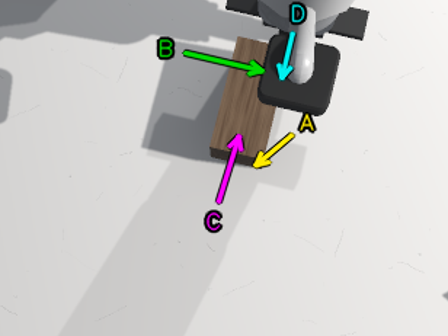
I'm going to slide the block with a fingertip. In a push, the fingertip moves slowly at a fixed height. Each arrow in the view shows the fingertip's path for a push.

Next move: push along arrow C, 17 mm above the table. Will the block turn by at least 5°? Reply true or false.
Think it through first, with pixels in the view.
The push goes from (218, 201) to (238, 136).
In the view, it goes mostly up.
The center of mass is at (249, 103).
The push's line passes through the center of mass.
Pushing up, through the center of mass, slides it with almost no turn.
Answer: false
